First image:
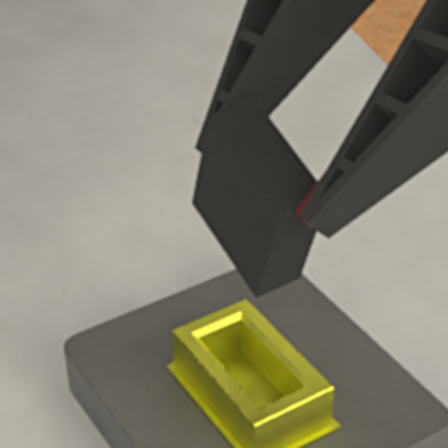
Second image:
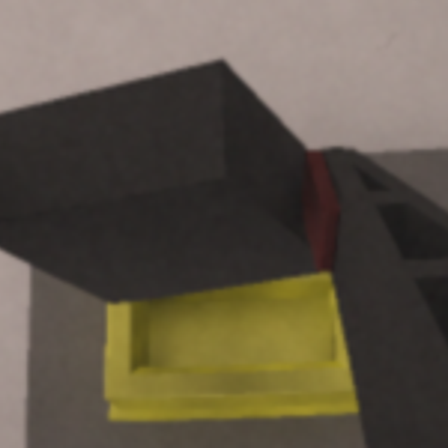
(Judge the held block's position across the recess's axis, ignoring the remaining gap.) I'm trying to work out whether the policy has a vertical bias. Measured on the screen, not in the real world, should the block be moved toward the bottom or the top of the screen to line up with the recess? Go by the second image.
Bottom
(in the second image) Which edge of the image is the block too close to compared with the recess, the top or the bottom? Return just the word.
top
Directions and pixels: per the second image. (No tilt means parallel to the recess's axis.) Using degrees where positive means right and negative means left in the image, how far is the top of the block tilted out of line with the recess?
-20°
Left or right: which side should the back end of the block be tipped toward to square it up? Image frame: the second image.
Right
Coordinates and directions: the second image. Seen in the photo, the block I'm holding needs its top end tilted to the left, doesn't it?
No
